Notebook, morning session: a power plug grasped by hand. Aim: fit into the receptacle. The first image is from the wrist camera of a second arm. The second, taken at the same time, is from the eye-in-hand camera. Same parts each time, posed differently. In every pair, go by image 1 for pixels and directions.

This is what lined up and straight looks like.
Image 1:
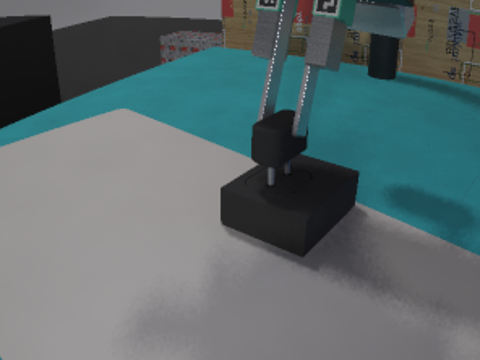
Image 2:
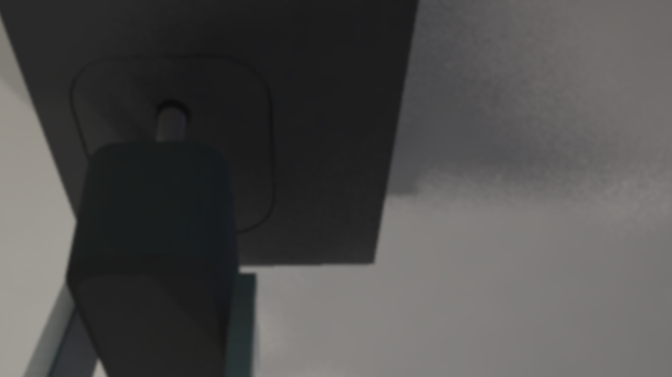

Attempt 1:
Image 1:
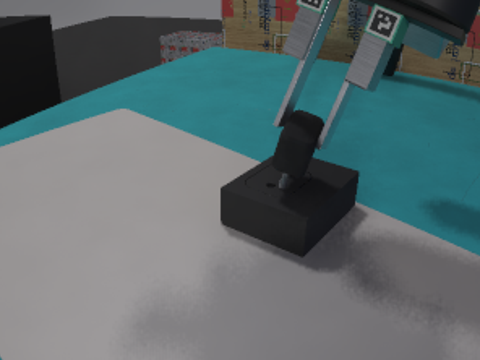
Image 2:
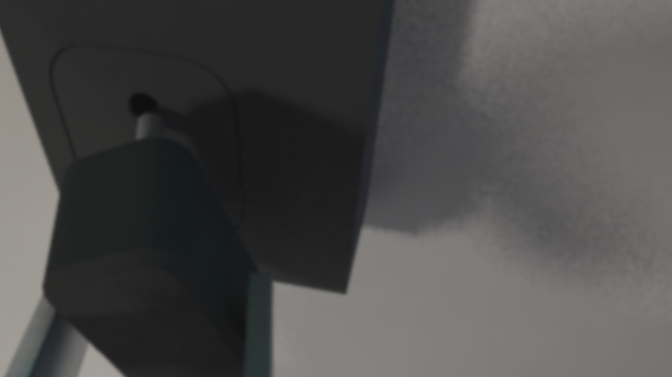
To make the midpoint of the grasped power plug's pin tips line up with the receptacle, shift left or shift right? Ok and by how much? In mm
4 mm left
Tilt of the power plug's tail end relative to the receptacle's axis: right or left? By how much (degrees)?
14 degrees right
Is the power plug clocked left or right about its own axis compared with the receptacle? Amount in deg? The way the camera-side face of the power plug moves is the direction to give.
18 degrees right
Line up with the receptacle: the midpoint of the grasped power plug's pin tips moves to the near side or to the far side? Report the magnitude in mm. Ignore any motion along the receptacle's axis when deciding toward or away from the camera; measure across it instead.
3 mm to the far side
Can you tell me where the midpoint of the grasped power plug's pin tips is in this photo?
[285, 179]
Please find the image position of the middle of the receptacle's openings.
[278, 179]
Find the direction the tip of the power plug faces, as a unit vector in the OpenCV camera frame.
[-0.18, 0.77, 0.62]

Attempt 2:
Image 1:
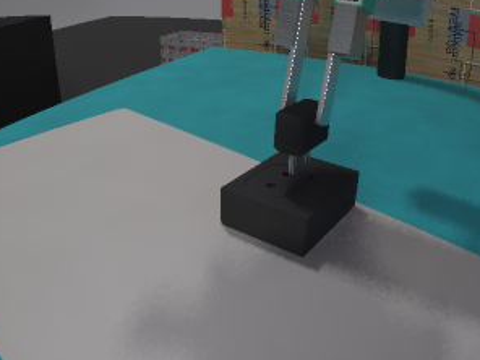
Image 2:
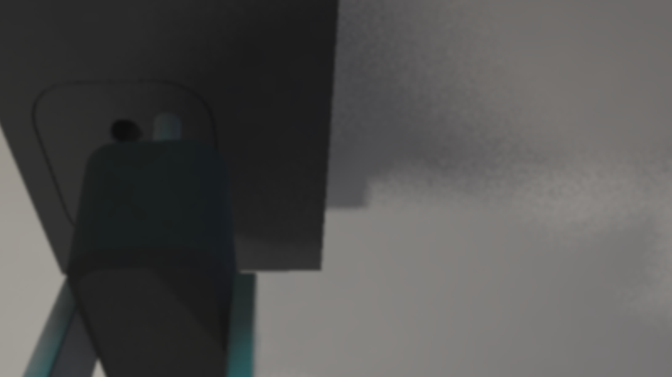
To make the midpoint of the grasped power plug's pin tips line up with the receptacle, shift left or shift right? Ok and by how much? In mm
12 mm left
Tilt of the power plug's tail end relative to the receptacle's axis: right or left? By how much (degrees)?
2 degrees right
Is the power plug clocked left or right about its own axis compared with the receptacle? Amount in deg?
0 degrees
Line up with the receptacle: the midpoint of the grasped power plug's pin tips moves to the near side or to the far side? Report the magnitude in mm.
2 mm to the near side
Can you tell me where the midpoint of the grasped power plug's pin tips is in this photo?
[298, 168]
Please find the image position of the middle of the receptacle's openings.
[278, 179]
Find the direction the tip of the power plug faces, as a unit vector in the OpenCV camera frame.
[-0.01, 0.88, 0.48]
